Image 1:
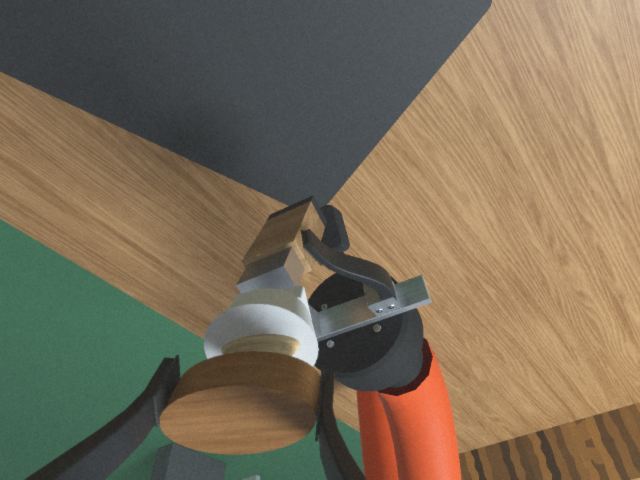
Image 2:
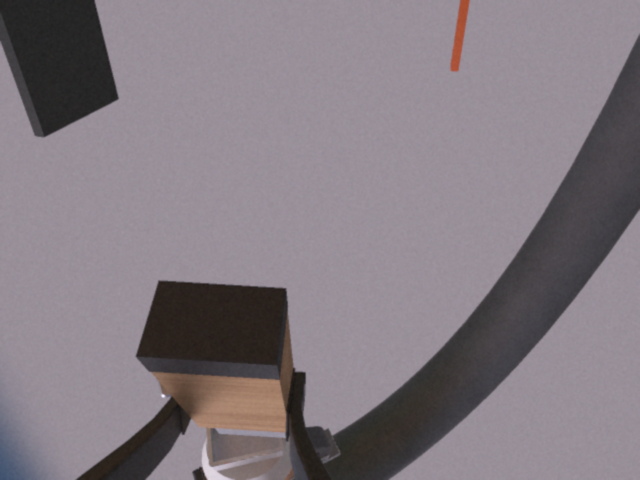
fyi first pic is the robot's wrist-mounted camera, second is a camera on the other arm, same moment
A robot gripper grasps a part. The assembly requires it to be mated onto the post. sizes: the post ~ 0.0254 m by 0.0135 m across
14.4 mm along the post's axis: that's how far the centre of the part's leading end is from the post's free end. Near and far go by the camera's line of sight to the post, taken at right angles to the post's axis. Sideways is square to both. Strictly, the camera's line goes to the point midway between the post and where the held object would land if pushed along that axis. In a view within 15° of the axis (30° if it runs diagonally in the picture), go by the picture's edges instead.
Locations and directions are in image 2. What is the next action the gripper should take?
Turn the part 16° anticlockwise, as seen from its tail end. Shift the part 6.6 mm to the right. Then push it straight on.

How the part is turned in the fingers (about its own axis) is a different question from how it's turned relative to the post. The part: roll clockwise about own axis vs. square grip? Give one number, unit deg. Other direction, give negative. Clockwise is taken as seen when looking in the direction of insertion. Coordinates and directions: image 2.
-14
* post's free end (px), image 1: (266, 287)
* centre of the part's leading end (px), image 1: (273, 307)
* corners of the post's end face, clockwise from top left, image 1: (235, 285), (283, 265), (297, 290), (250, 308)
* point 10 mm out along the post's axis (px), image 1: (261, 299)
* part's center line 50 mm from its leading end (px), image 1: (246, 390)
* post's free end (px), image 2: (255, 417)
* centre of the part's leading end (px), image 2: (244, 435)
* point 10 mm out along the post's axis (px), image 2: (257, 423)
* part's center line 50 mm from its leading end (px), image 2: (253, 459)
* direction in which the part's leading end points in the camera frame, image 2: [0.05, -0.58, -0.81]
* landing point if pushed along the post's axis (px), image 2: (239, 427)
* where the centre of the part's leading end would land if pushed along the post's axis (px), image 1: (280, 290)
